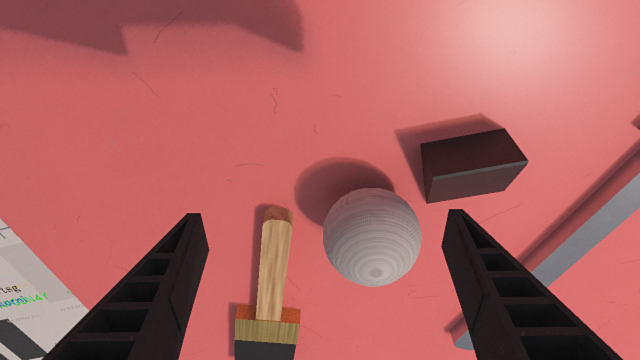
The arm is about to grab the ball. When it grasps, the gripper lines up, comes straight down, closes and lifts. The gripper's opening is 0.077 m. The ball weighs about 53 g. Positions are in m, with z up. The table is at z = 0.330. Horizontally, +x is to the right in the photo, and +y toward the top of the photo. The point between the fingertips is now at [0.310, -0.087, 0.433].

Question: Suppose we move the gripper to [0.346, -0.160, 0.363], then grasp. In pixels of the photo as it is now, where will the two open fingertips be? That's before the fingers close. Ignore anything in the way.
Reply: [317, 242] and [455, 240]

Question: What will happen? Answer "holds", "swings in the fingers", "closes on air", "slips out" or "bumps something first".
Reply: holds
